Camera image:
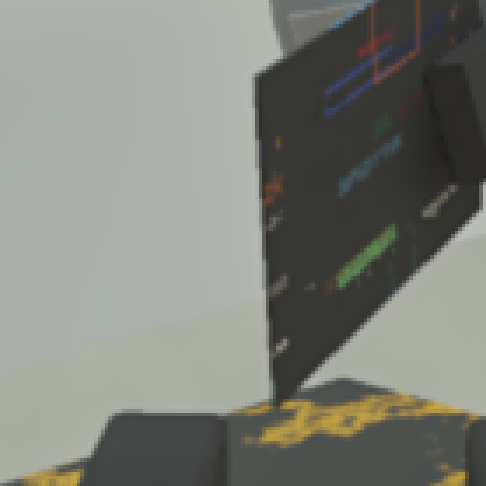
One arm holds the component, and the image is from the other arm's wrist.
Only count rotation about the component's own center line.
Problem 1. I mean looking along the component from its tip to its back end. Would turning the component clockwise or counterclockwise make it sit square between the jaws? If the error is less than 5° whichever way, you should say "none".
counterclockwise
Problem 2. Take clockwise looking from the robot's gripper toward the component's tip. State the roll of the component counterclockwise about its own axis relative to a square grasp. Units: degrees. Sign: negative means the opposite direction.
15.1
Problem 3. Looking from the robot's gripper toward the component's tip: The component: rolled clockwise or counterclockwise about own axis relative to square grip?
counterclockwise
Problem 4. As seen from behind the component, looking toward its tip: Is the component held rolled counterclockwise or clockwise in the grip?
counterclockwise
